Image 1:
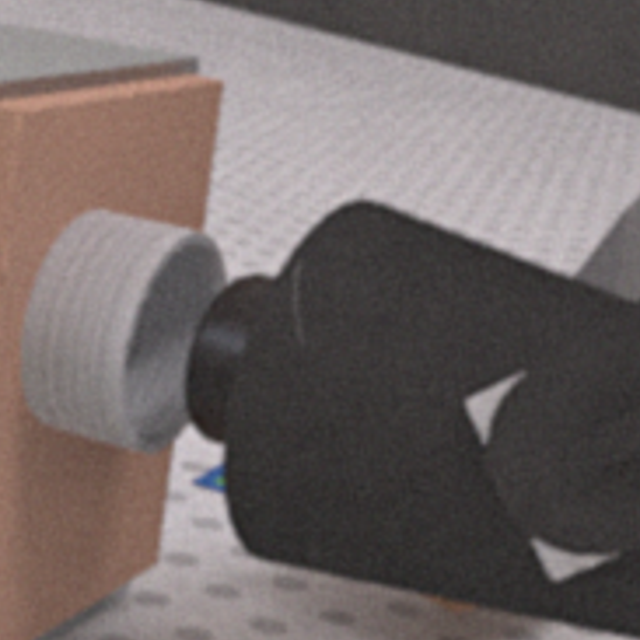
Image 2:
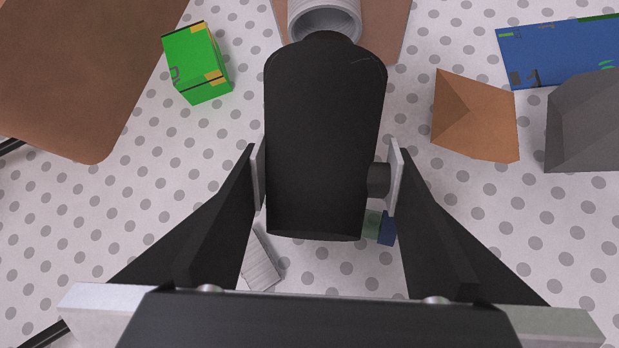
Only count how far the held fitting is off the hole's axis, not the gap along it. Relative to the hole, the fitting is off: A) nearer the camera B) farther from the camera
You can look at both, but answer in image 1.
B
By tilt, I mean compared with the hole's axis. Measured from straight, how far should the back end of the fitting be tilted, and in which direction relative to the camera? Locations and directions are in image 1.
5°, away from the camera
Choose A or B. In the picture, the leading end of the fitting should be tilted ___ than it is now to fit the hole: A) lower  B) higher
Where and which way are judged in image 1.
A
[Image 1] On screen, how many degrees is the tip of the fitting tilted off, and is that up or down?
2°, up
